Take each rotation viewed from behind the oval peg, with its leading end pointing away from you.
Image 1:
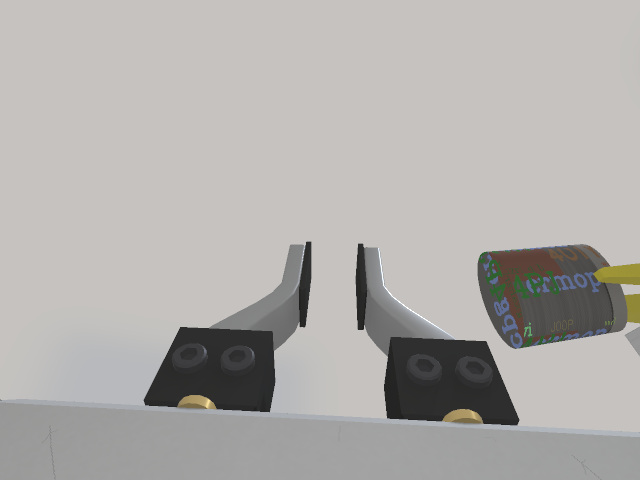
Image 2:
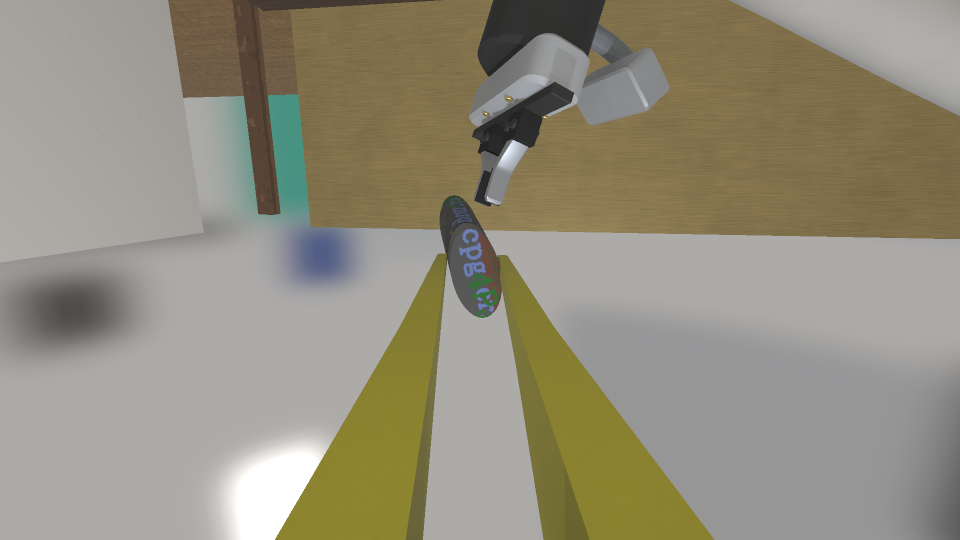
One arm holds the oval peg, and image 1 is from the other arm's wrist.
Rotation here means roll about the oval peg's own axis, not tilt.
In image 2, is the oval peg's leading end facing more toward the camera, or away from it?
Away
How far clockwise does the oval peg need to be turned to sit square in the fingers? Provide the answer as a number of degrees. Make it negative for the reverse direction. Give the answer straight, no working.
13.4
